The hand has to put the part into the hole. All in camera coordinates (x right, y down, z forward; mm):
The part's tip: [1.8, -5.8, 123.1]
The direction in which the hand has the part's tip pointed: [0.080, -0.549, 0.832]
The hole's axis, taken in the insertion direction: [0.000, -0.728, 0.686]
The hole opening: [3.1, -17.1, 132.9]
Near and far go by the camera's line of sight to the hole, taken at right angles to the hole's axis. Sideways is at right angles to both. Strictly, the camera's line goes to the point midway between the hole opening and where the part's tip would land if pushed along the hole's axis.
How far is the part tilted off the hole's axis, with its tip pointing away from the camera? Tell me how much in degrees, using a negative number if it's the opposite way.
13
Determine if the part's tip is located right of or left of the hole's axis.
Left
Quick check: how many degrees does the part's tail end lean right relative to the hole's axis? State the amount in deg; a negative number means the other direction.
-4
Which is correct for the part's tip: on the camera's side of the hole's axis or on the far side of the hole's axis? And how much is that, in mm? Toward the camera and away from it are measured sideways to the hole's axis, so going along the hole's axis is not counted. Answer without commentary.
Far side, 0.6 mm
